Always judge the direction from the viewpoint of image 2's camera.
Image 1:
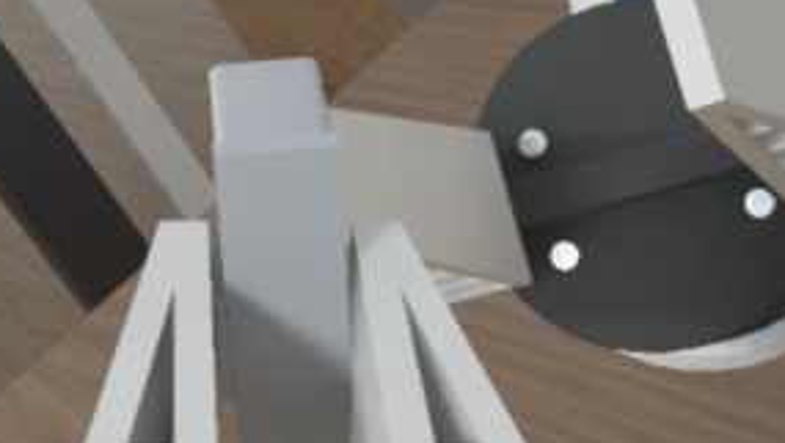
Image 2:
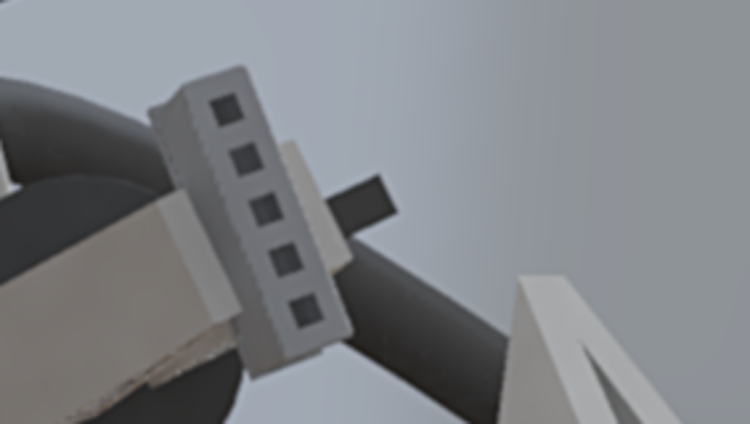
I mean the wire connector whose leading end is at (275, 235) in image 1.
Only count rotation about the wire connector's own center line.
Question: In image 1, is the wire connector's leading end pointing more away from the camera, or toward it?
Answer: Away
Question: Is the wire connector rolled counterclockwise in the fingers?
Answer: No
